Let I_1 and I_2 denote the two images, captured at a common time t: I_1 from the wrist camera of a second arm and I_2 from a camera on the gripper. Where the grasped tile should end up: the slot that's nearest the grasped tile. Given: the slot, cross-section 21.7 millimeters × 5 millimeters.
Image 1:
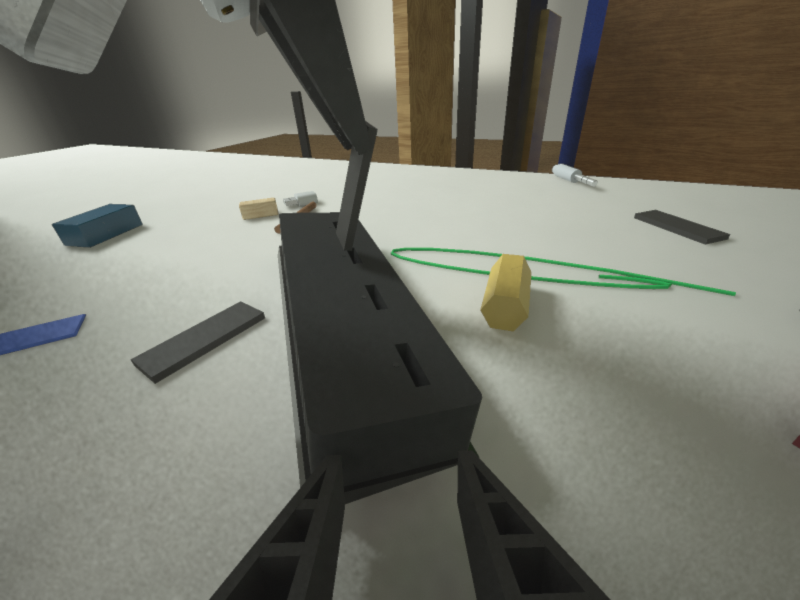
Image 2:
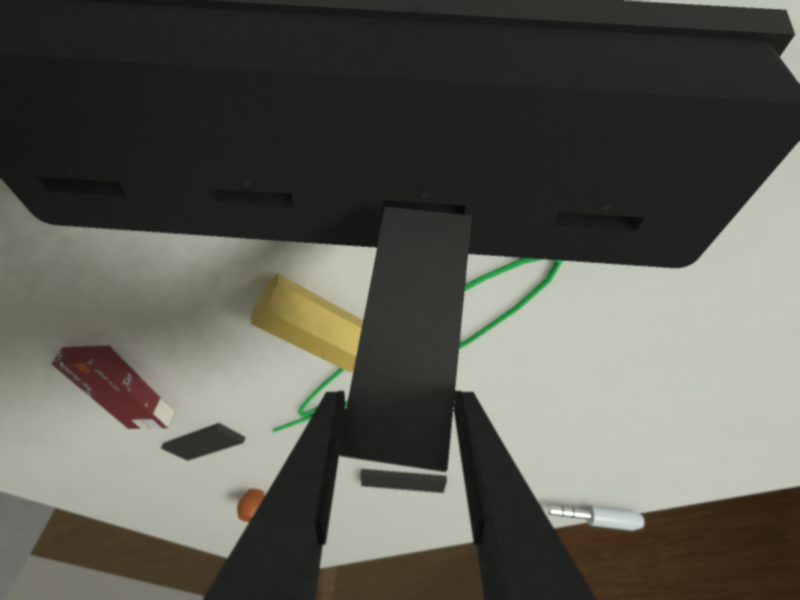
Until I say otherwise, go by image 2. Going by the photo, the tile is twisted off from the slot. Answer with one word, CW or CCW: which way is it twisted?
CCW
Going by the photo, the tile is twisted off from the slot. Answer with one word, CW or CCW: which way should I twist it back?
CW
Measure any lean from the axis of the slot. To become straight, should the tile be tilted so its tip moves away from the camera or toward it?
It should be tilted so its tip moves away from the camera.
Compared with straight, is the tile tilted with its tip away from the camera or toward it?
It's tilted with its tip toward the camera.
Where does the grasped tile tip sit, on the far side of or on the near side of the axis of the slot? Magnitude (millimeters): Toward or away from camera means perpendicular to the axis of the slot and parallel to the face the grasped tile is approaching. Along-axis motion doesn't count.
Near side, 5.4 mm
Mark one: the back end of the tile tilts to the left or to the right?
left
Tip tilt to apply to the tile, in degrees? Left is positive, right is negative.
+4.2°
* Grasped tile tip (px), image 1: (343, 241)
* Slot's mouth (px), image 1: (353, 255)
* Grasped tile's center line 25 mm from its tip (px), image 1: (352, 194)
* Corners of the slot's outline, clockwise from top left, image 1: (345, 247), (354, 247), (363, 263), (353, 263)
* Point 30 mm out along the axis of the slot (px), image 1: (354, 198)
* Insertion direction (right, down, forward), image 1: [-0.08, 0.86, 0.51]
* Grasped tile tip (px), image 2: (427, 215)
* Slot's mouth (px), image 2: (423, 209)
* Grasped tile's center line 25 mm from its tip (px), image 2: (414, 309)
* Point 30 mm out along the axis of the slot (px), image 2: (417, 305)
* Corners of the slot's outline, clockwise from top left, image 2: (381, 199), (466, 205), (464, 219), (382, 213)
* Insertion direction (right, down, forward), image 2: [0.07, -0.82, 0.57]
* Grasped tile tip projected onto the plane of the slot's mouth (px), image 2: (429, 194)
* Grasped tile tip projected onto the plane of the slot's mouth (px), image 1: (343, 254)
